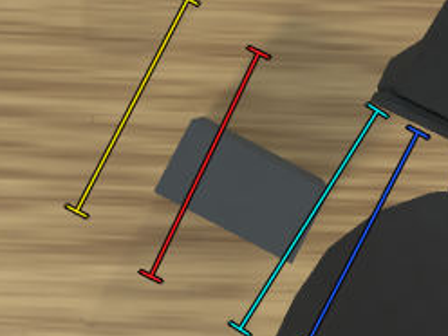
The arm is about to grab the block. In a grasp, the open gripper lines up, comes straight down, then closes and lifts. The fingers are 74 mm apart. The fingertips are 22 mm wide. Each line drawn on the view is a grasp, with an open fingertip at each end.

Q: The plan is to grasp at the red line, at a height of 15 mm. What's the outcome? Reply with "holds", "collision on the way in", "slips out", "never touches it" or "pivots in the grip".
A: holds
